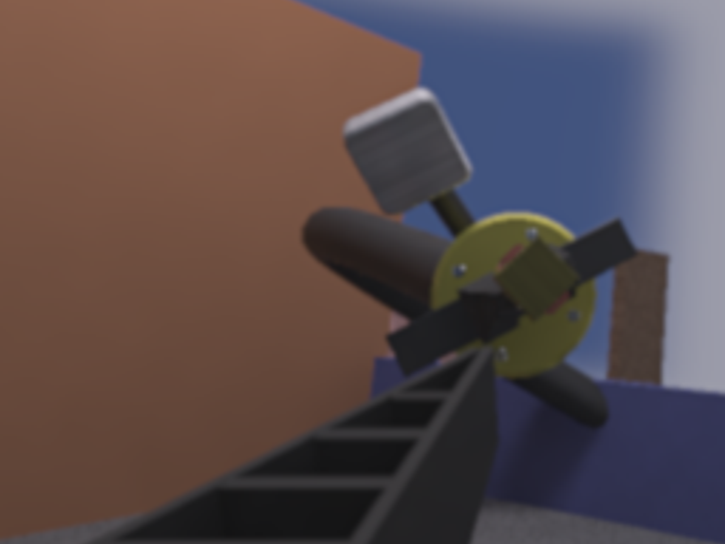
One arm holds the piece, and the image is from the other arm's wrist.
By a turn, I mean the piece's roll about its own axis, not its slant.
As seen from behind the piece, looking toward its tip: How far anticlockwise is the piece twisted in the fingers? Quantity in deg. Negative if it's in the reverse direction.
-16
